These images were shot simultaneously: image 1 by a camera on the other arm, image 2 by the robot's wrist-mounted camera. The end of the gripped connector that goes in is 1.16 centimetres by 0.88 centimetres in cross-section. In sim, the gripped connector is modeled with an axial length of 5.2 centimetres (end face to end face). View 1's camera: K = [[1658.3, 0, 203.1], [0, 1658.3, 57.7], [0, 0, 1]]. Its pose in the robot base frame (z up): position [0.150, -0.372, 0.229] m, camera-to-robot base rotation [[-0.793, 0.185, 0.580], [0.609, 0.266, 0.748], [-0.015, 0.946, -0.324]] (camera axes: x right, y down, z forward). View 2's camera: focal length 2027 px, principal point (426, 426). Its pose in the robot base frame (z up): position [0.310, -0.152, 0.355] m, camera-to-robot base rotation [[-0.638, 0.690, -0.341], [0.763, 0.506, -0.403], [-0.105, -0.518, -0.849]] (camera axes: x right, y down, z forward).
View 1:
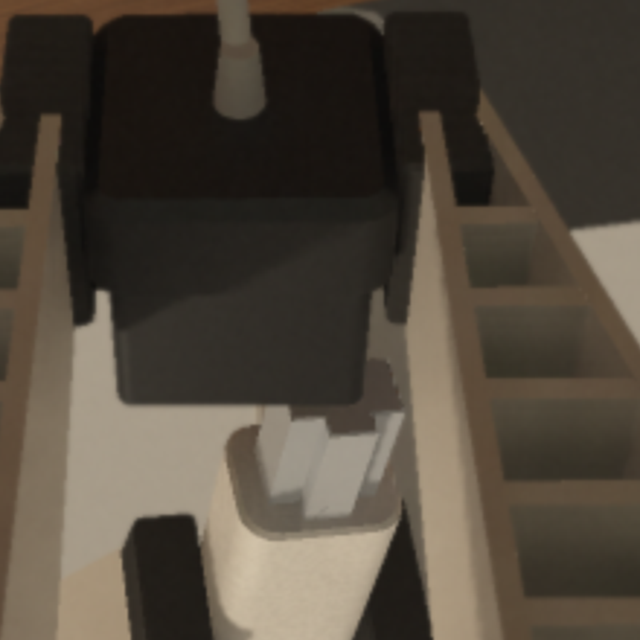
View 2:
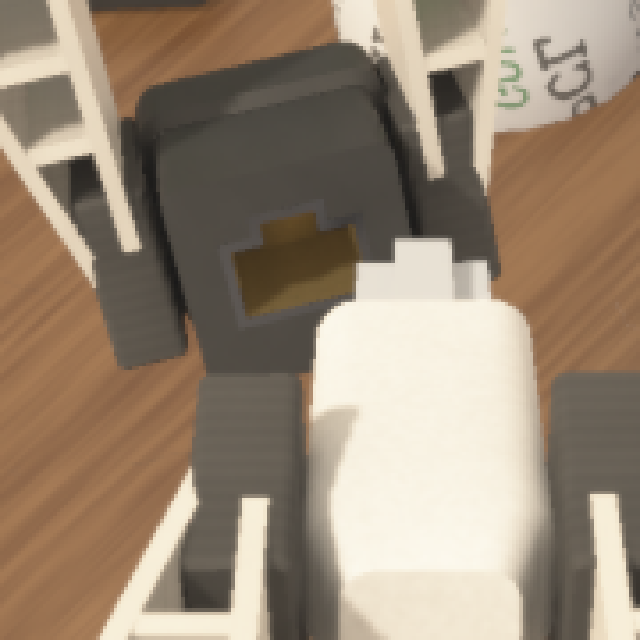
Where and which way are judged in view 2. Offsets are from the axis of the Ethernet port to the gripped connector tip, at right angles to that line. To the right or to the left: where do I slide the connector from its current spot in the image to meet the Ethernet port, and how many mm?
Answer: To the left, 10.1 mm
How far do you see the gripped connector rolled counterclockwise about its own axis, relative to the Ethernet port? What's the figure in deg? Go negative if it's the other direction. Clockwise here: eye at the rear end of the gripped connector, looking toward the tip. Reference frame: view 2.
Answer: -10.7
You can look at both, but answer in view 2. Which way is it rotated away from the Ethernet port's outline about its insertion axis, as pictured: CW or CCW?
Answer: CW
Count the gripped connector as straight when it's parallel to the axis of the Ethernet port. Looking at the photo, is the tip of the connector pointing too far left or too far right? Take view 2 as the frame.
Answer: It's pointing too far right.
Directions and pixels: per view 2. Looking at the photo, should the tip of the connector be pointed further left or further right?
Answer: It should be pointed further left.
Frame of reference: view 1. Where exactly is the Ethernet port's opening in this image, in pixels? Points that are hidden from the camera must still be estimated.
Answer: (238, 310)
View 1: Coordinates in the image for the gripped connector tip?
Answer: (341, 387)
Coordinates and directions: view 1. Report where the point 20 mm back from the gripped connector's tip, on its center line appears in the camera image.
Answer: (305, 500)
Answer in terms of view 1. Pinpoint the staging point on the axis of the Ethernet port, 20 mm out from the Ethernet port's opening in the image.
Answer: (238, 433)
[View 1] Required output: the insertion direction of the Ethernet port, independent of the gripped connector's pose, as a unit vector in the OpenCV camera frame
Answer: [-0.01, -0.73, -0.68]
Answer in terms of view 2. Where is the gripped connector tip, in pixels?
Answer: (422, 294)
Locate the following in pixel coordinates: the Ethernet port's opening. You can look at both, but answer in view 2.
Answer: (299, 271)
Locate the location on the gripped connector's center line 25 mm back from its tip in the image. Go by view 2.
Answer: (425, 431)
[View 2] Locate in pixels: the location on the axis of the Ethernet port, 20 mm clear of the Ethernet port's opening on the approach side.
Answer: (324, 364)
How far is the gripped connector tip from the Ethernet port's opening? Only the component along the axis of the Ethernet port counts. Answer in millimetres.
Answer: 11.8 mm
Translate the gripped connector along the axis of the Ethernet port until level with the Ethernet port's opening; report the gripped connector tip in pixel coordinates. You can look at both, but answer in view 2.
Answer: (402, 243)
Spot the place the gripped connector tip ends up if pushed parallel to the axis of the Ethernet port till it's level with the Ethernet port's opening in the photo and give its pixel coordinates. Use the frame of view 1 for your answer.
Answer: (346, 312)
